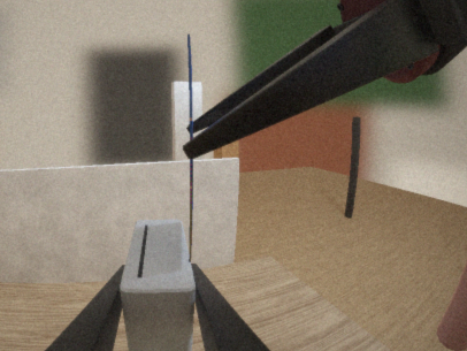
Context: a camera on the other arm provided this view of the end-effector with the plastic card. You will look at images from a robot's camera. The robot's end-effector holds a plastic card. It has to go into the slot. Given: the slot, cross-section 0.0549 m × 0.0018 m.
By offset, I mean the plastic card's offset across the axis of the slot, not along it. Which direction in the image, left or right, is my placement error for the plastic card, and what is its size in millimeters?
Right, 23.1 mm
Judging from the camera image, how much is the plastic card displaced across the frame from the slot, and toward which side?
23.1 mm toward the right
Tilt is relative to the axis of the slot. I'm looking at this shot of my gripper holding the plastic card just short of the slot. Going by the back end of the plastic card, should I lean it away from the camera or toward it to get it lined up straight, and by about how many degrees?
Away from the camera, 2°
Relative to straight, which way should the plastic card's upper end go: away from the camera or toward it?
Its upper end should go away from the camera.
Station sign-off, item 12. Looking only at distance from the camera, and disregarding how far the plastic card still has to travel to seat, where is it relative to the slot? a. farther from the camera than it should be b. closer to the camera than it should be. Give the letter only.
a
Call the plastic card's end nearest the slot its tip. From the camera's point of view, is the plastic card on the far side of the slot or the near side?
The far side
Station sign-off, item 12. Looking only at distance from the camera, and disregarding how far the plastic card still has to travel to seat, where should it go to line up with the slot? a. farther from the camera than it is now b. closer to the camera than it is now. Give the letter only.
b
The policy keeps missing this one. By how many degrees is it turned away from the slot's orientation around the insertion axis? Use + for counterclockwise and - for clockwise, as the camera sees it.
-7°
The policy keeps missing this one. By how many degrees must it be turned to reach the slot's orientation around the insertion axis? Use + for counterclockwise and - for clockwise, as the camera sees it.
7°
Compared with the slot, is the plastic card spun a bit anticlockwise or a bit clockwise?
clockwise
